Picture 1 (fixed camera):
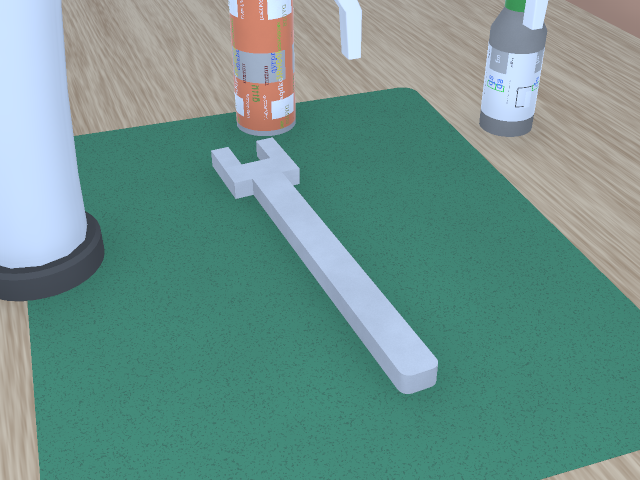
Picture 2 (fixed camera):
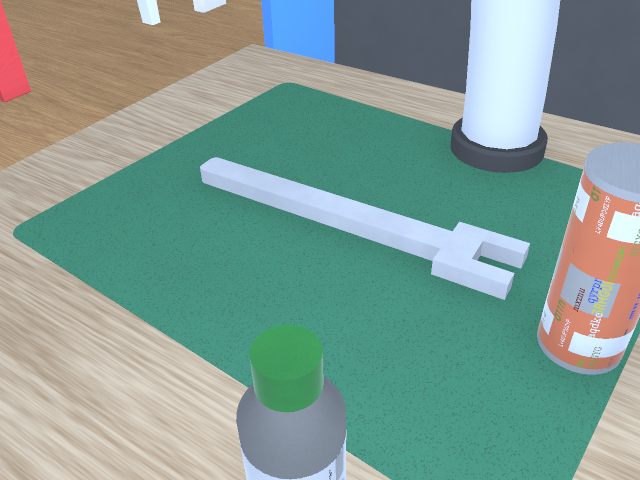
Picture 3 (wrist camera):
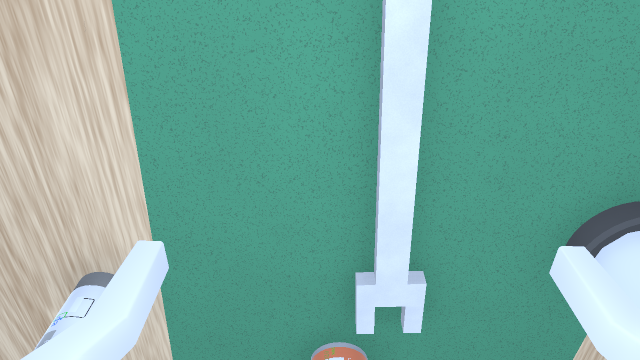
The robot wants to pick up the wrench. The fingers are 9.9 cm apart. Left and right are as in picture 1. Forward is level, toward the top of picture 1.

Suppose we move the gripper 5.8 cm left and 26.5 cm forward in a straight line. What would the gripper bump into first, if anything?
Nothing
